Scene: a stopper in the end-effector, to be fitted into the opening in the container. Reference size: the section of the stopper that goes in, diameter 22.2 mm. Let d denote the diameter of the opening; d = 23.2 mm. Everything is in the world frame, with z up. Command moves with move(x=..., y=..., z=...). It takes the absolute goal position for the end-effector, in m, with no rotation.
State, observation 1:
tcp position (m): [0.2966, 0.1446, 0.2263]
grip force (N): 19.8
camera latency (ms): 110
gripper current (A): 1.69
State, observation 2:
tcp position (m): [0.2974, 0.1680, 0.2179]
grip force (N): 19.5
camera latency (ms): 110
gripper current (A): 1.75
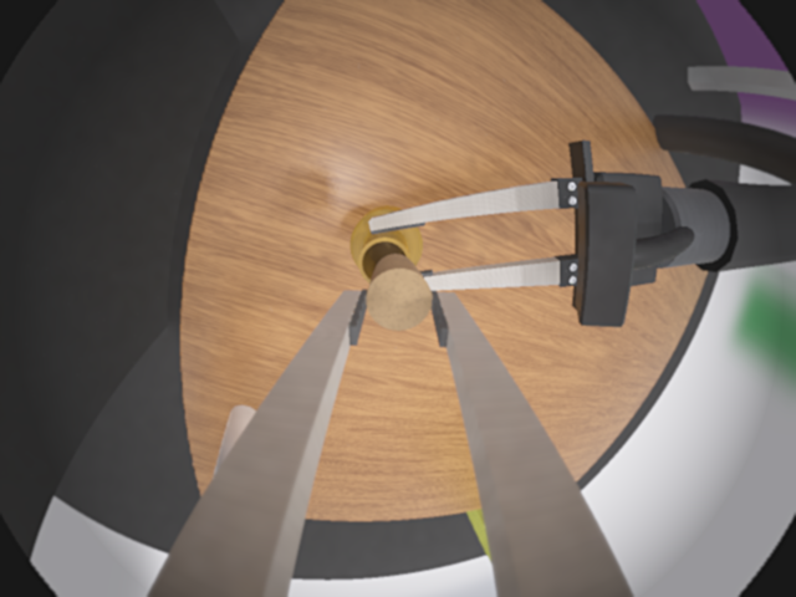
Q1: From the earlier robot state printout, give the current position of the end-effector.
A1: [0.2974, 0.1680, 0.2179]
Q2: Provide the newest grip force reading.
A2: 19.5 N
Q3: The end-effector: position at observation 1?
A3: [0.2966, 0.1446, 0.2263]
